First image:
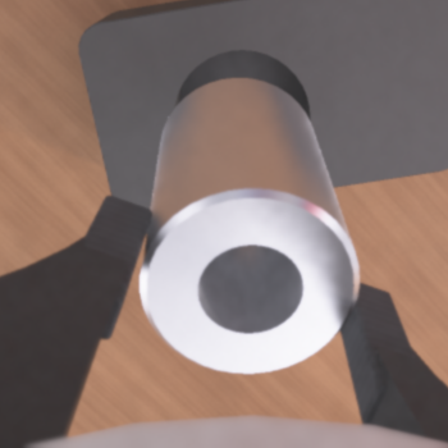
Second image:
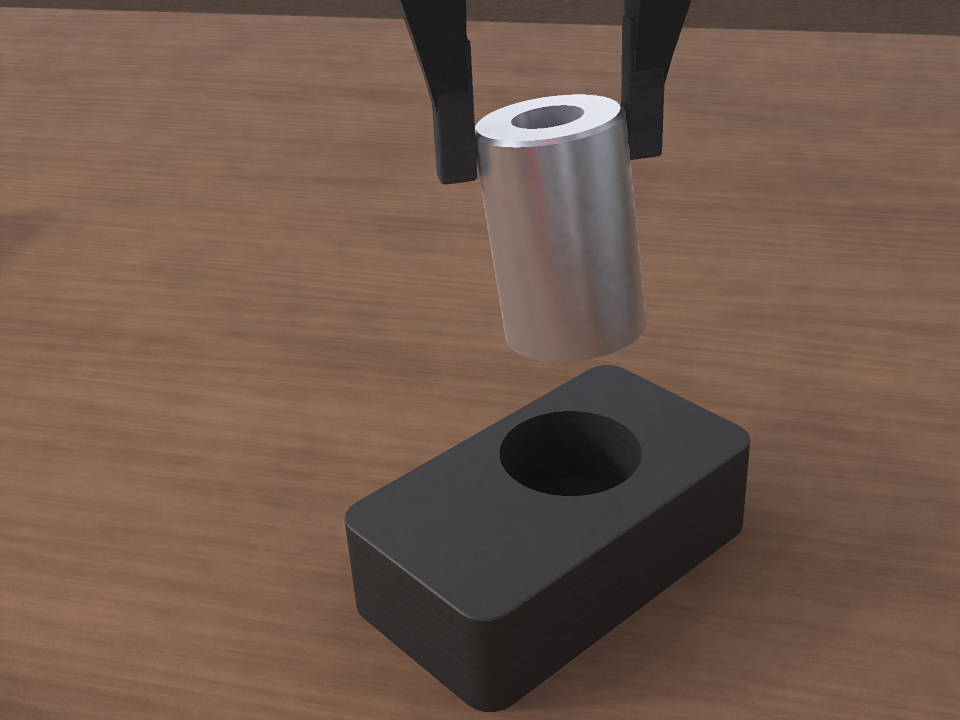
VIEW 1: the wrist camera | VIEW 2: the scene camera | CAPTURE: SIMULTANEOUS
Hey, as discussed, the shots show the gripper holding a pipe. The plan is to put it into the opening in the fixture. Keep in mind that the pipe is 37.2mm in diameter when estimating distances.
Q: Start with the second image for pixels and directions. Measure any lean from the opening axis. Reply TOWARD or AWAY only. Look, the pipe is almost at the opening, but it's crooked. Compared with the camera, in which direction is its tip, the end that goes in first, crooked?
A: TOWARD

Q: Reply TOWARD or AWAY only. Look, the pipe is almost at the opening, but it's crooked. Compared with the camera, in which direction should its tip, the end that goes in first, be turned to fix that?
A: AWAY

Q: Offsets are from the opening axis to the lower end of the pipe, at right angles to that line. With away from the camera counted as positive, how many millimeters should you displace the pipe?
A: 1.0 mm

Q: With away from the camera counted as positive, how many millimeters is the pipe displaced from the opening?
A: -1.0 mm

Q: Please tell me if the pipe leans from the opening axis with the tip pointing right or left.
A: right
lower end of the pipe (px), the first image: [238, 152]
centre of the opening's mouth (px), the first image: [242, 118]
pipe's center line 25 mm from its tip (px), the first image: [242, 201]
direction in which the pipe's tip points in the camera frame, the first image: [-0.05, -0.41, 0.91]
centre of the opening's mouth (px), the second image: [570, 451]
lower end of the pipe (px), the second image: [575, 328]
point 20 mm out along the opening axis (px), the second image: [569, 392]
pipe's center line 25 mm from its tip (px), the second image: [564, 240]
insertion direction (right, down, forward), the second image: [0.05, 0.85, 0.53]
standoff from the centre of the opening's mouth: 41.1 mm
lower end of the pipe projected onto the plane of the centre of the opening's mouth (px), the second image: [576, 453]
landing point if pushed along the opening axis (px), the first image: [239, 111]

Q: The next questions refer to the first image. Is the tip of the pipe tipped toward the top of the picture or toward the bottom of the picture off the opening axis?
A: up
